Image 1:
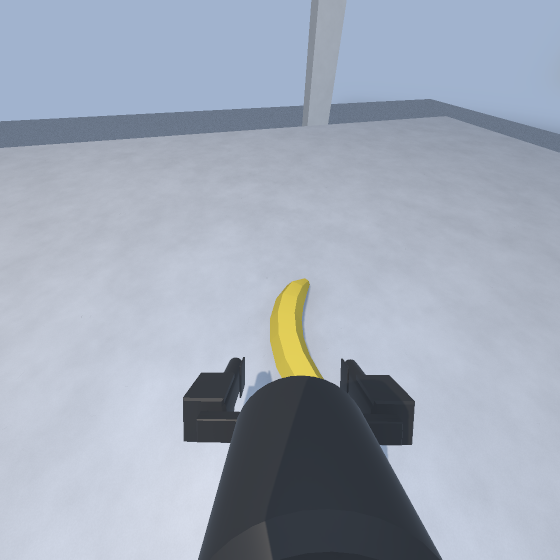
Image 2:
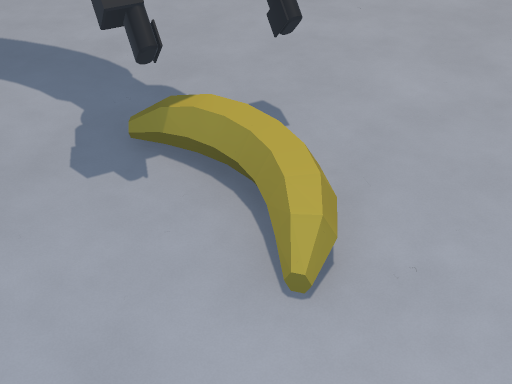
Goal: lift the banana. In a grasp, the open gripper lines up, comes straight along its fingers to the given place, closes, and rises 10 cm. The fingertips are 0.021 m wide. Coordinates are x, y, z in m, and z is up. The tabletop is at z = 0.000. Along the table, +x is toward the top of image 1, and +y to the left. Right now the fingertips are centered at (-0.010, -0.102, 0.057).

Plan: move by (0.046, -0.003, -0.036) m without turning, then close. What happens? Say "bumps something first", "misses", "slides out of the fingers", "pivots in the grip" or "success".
success

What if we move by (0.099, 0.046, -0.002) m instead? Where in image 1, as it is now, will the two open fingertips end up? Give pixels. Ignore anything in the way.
(211, 270) and (277, 271)

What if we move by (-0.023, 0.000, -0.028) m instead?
(246, 415) and (337, 416)

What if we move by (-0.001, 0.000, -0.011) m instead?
(246, 377) and (337, 378)

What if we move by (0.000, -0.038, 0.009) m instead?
(299, 367) and (399, 368)

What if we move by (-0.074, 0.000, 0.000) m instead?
(228, 528) and (368, 530)

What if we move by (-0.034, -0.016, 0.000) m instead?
(265, 428) and (377, 430)

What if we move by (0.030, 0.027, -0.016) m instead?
(219, 340) and (298, 341)
